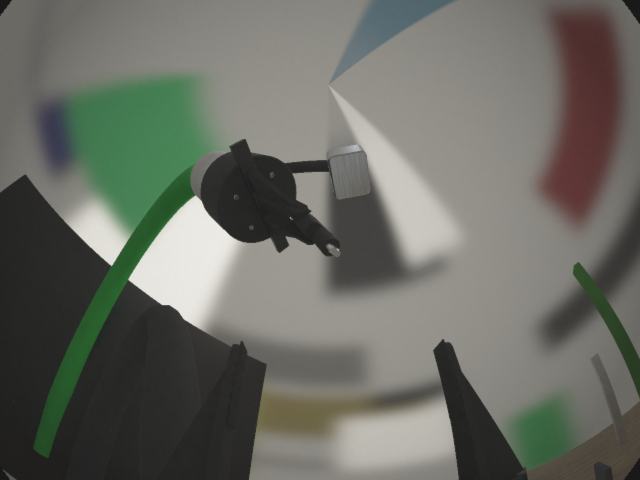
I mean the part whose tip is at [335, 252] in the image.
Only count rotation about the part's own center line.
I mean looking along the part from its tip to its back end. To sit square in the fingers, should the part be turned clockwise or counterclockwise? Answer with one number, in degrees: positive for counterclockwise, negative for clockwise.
-28
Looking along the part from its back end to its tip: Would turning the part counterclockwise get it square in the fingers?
Yes
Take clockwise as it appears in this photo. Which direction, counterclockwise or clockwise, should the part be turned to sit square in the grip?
Clockwise
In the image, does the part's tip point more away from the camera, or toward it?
Toward
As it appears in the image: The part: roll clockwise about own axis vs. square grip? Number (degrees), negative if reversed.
-28
